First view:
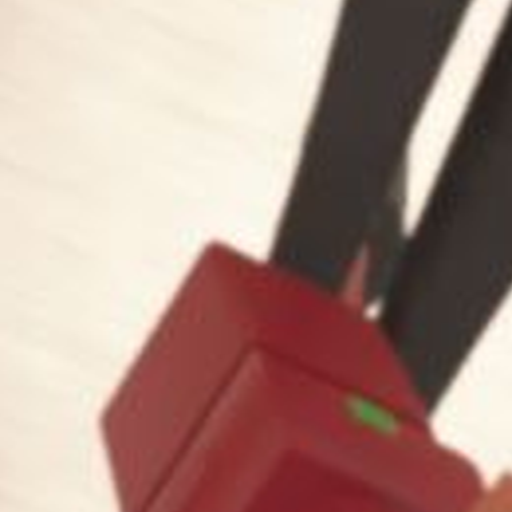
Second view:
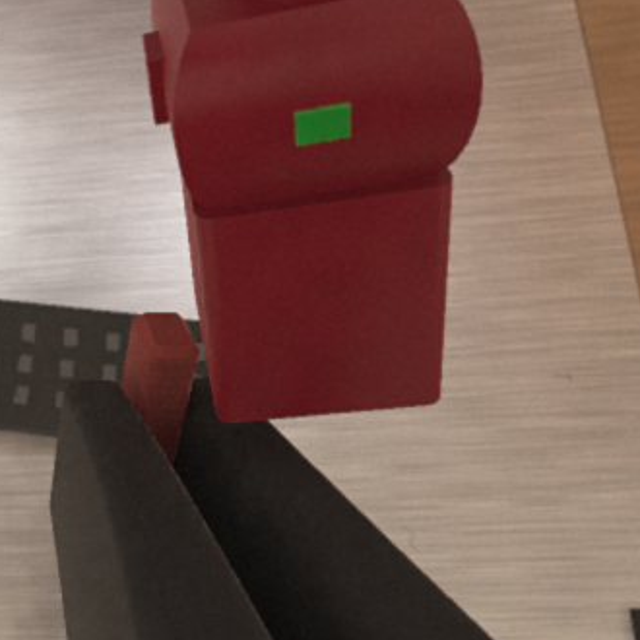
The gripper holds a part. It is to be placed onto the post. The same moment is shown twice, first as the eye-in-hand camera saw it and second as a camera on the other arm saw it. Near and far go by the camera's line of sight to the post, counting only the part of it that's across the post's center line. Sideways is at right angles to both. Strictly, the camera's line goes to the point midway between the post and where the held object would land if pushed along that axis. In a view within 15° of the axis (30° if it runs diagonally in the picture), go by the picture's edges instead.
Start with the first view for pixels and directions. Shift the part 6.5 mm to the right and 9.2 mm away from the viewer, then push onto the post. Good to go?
No. Tilt the part's tail end 15° to the left and 4° toward the viewer, pivoting on its leading end. Twist it 10° anticlockwise, as seen from its tail end. Then make that move, and guide it straight on.
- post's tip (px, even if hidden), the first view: [299, 482]
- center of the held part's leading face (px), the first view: [235, 373]
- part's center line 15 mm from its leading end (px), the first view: [270, 465]
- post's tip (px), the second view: [167, 328]
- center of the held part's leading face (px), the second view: [305, 343]
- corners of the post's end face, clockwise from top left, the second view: [142, 312], [177, 311], [192, 344], [156, 345]
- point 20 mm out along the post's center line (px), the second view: [210, 117]
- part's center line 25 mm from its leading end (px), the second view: [293, 49]
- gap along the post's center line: 4.1 mm
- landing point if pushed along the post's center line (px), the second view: [292, 384]
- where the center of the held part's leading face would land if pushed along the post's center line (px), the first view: [240, 355]
